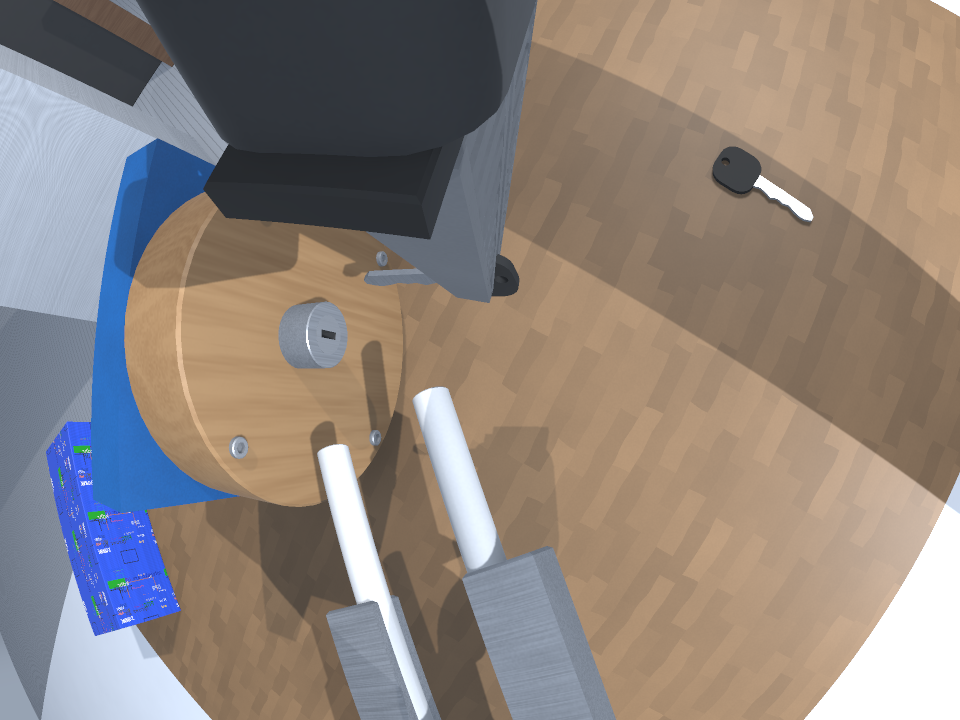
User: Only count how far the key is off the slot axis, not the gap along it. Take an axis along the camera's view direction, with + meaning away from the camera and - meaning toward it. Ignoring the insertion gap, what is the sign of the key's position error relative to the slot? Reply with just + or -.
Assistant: +
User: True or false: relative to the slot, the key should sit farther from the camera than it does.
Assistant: False
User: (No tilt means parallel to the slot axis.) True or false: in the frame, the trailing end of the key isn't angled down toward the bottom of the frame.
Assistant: False
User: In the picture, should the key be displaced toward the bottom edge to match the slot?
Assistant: Yes
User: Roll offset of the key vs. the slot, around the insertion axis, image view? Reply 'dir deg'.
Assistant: cw 16.6
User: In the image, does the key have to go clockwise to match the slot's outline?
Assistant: No.
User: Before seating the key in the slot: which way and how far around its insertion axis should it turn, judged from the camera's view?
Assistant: counterclockwise 16.6°
